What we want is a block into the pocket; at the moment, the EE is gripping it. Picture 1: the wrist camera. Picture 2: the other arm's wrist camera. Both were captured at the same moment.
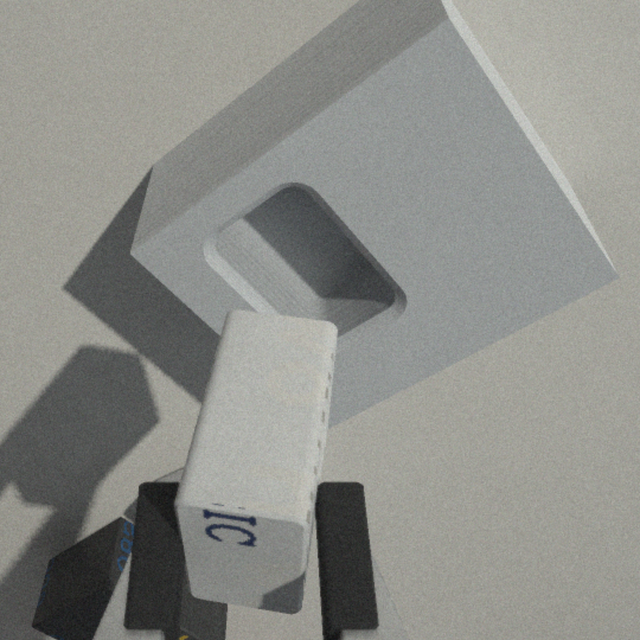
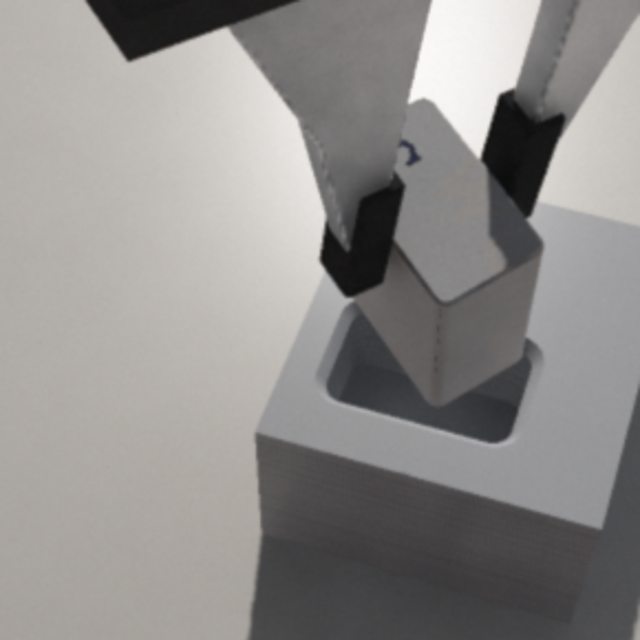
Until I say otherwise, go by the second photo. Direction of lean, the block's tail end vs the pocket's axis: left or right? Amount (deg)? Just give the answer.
left, 1°
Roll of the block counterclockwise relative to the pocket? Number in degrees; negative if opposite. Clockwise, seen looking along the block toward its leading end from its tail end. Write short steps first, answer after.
Across its leading end, its midline runs from (384, 337) to (470, 287)
Matched to the pocket, that would run from (412, 356) to (442, 268)
So it's rolled about 40° clockwise
Answer: -40
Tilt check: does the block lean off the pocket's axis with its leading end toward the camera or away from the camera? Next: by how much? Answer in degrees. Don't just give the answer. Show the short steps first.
Leading end at (427, 312)
30 mm back along its center line: (433, 218)
If it were straight, that would be at (440, 185)
The difference has a component of 30.6 px toward the camera
At about 5.0 px/mm, that's 30.6 / 5.0 = 6.1 mm
Its tail end leans asin(6.1 / 30) = 12° that way, so its leading end points away from the camera
Answer: away, 12°
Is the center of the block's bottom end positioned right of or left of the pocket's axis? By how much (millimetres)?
left, 1.5 mm
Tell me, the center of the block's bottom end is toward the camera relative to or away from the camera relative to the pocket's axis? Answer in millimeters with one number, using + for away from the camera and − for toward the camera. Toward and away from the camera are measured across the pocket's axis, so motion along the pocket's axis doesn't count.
-5.9
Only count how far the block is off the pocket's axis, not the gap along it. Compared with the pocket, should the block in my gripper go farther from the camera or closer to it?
It should go farther from the camera.
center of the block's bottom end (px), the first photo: (280, 374)
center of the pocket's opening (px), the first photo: (307, 278)
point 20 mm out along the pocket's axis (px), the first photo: (308, 345)
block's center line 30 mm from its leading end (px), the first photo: (249, 527)
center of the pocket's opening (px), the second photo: (430, 369)
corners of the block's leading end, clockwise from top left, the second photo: (335, 269), (421, 221), (522, 356), (434, 408)
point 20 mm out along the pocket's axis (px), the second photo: (438, 299)
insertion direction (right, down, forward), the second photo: [-0.02, 0.56, 0.83]
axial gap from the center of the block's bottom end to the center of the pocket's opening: 23.6 mm
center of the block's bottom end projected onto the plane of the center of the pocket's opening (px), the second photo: (419, 394)
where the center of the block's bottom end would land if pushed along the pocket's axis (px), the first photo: (281, 292)
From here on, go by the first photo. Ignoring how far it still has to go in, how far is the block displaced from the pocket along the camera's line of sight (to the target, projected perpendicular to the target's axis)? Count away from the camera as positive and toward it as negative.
+3.5 mm
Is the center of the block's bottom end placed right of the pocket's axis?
no
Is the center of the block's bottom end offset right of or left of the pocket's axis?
left
